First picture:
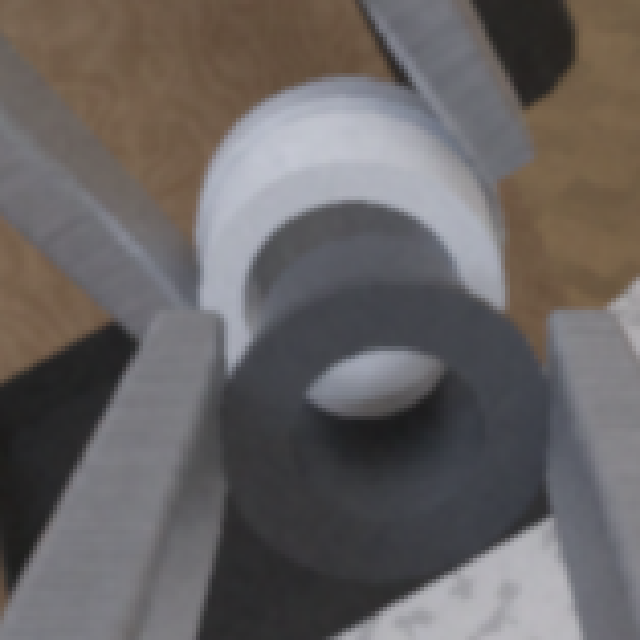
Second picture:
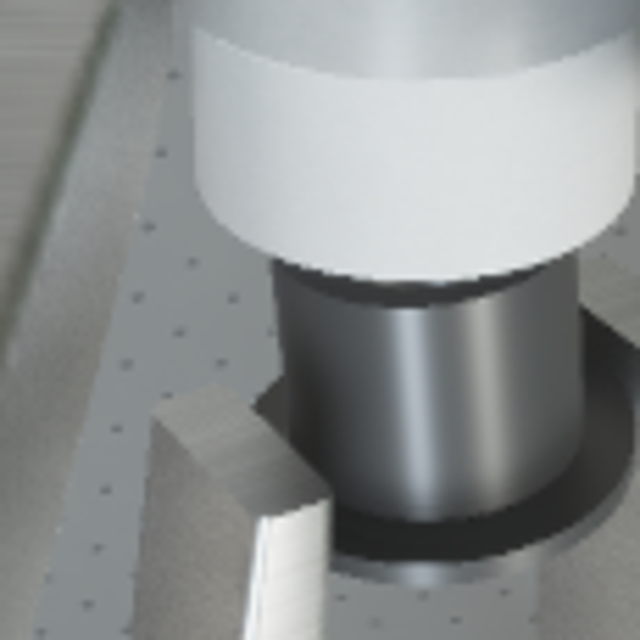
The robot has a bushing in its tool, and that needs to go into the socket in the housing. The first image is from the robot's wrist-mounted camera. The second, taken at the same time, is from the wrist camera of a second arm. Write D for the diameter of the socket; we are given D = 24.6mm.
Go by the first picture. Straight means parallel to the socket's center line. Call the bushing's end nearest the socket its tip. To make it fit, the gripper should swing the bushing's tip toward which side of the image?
Right

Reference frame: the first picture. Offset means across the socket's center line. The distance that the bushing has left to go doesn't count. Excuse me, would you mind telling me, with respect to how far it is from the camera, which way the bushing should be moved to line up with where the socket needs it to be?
Nearer the camera

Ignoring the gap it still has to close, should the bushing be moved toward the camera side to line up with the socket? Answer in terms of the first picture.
Yes

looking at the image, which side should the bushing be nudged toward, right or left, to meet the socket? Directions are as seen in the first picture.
left

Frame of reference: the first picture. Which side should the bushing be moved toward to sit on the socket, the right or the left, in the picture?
left

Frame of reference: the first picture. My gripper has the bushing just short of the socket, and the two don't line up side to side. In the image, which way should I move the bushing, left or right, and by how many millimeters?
Left, 1 mm
